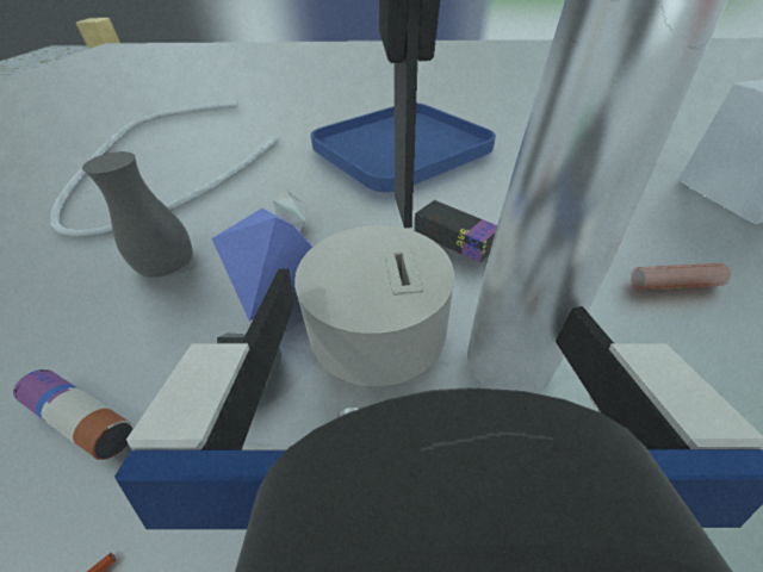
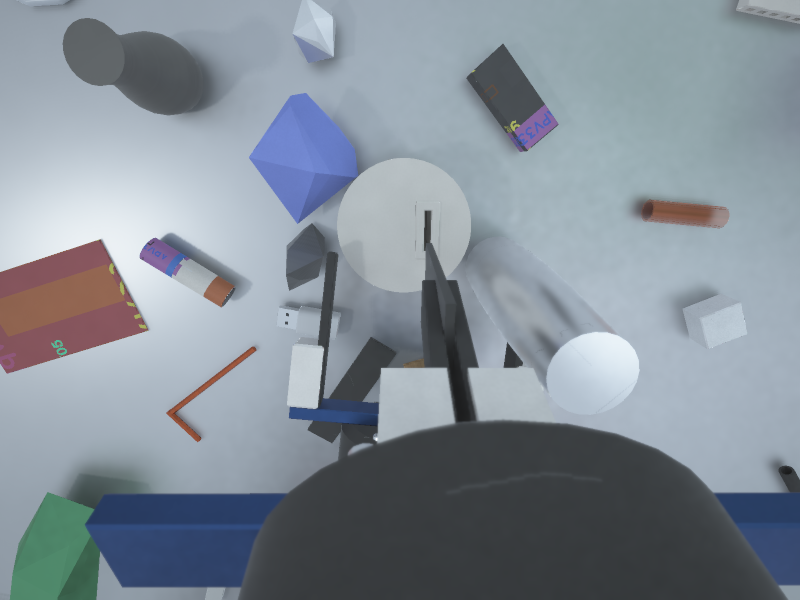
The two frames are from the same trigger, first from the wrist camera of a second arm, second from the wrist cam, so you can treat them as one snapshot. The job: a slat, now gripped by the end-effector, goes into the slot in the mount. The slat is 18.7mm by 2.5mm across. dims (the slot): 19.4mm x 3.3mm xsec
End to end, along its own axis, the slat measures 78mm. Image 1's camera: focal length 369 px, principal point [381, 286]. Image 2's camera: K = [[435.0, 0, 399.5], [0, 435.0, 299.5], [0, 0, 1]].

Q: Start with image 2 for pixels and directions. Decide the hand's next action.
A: Move the slat 1.6 mm right and 8.9 mm up in the image. Then guide it straight in.
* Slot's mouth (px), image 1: [402, 268]
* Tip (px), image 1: [402, 212]
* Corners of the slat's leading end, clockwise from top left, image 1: [394, 197], [401, 197], [412, 228], [404, 228]
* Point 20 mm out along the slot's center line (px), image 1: [402, 227]
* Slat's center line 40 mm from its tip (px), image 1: [404, 76]
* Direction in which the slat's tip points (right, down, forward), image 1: [0.03, 0.72, 0.70]
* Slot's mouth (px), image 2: [427, 231]
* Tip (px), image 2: [428, 265]
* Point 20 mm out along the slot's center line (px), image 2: [430, 238]
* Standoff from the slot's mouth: 32.4 mm
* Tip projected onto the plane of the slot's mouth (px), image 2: [423, 249]
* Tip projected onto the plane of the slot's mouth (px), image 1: [402, 283]
